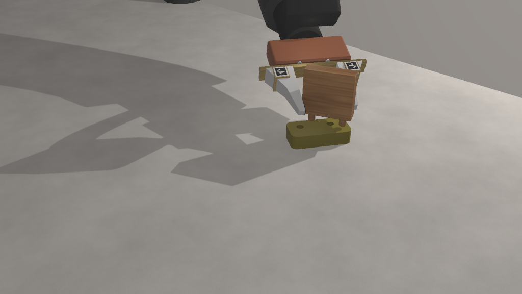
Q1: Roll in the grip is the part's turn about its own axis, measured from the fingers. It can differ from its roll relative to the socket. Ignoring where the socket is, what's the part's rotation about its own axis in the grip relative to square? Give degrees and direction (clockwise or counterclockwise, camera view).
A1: 31° clockwise
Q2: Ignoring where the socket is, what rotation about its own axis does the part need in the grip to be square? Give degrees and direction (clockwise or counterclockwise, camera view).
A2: 31° counterclockwise
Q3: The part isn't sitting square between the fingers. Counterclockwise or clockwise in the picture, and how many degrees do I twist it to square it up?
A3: Counterclockwise, 31°
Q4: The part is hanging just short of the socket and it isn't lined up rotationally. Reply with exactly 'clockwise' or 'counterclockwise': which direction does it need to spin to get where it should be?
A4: counterclockwise
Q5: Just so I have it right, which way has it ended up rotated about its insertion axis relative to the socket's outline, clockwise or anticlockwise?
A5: Clockwise
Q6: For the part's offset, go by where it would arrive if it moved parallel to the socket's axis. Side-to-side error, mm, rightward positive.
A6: 13 mm
